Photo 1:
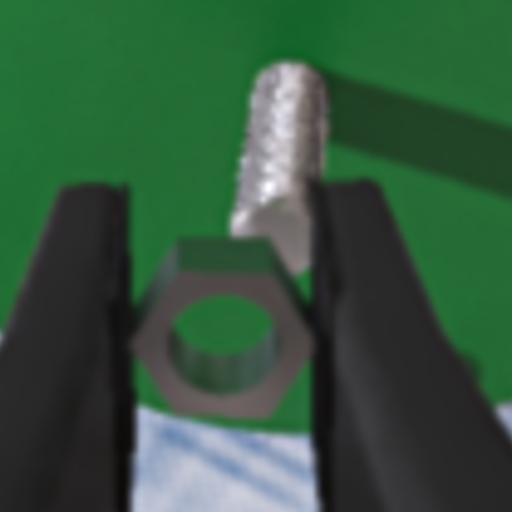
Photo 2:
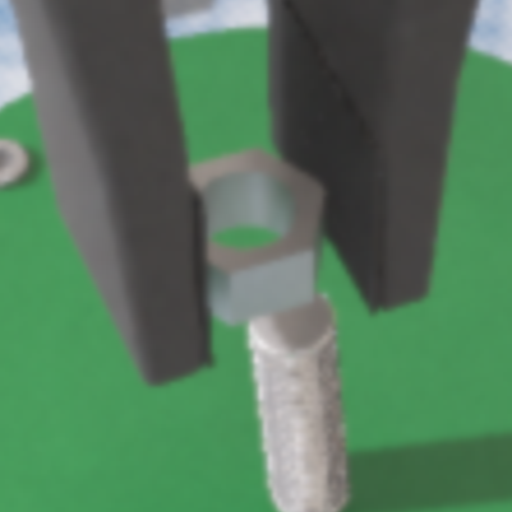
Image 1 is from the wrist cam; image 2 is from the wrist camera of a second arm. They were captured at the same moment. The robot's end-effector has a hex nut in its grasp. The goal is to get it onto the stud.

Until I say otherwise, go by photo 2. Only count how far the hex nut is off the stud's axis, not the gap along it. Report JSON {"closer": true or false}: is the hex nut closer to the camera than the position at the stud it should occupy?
{"closer": true}

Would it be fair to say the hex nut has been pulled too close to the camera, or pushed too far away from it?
pulled

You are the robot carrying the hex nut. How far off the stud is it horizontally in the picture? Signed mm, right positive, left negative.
-3.4 mm

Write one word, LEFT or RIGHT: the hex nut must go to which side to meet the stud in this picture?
RIGHT

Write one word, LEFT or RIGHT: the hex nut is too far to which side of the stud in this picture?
LEFT

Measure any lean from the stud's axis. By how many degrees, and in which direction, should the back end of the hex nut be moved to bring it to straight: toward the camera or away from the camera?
6.5°, toward the camera

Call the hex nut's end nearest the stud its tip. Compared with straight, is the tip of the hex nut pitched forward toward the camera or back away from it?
The tip is pitched forward toward the camera.

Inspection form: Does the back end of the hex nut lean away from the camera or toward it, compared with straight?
The back end leans 6.5° away from the camera.
